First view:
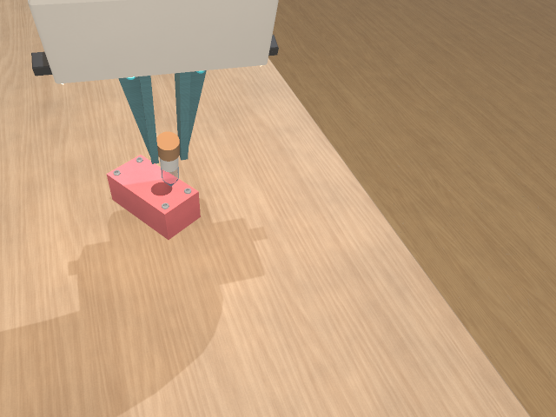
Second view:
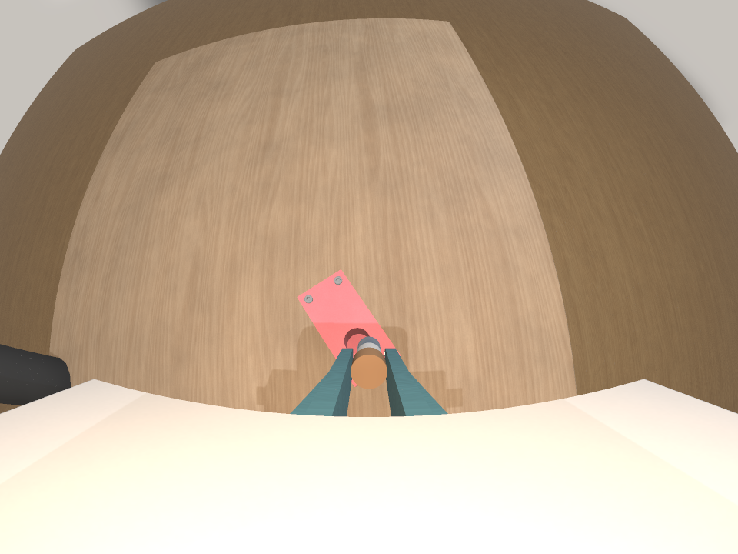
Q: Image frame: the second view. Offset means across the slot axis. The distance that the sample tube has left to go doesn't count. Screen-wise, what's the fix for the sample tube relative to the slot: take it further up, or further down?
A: Take it further up on the screen.

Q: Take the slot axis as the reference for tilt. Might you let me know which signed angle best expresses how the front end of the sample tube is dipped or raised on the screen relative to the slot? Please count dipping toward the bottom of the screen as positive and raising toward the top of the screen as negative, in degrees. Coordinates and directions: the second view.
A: -19°

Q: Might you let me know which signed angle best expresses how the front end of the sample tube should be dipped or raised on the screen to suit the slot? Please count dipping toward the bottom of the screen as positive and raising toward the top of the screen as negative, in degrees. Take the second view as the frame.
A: +19°

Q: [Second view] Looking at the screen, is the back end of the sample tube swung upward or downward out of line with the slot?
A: downward

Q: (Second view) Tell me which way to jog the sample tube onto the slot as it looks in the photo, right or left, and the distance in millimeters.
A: Left, 7 millimeters

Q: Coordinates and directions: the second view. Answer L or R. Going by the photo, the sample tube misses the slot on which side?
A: R

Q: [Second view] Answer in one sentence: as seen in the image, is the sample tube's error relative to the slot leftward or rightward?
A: Its error is rightward.
